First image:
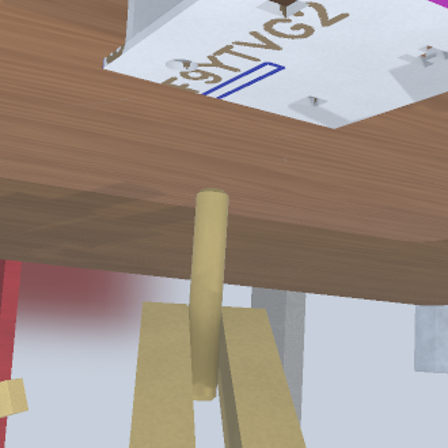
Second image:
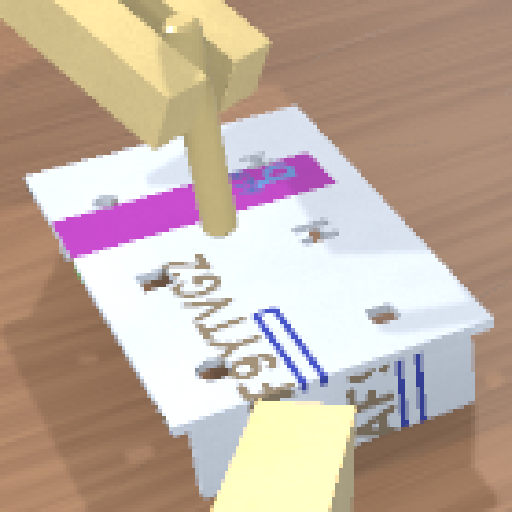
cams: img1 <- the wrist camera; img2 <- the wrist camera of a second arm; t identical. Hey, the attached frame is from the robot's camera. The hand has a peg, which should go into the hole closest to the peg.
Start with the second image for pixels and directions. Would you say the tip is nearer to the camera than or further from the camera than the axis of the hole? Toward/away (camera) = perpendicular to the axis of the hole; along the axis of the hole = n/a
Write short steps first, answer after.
The second image: tip at (220, 230), hole at (214, 369)
The first image: tip at (213, 190), hole at (181, 65)
Let g be the gap along the axis, d the offset away from the second image's camera, and s the offset to the right in the second image
s ≈ 4.9 mm
In the second image it looks 22.4 mm out along the axis: 0.81 g + 0.59 d - 0.01 s = 22.4
In the first image it looks 22.0 mm out along the axis: 0.93 g - 0.27 d + 0.24 s = 22.0
Solving: g = 23.9 mm, d = 5.2 mm
Final answer: Further
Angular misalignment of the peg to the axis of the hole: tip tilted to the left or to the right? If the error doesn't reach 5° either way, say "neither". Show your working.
Tip at (220, 230)
30 mm back along its center line: (189, 66)
If it were straight, that would be at (194, 66)
The difference has a component of 5.0 px to the left
At about 6.65 px/mm, that's 5.0 / 6.65 = 0.8 mm
Its tail end leans asin(0.8 / 30) = 2° that way, so its tip points to the right
Final answer: neither
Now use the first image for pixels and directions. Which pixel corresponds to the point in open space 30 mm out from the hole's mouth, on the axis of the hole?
(171, 221)
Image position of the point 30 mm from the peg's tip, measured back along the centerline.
(202, 355)
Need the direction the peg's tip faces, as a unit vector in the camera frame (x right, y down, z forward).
[0.07, -0.98, 0.16]
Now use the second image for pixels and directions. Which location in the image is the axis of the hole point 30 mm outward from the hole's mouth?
(187, 220)
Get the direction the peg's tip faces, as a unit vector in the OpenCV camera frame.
[0.03, 0.82, 0.57]
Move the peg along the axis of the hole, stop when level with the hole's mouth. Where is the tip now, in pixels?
(239, 346)
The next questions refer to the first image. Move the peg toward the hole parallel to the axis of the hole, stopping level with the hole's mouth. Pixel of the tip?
(220, 67)
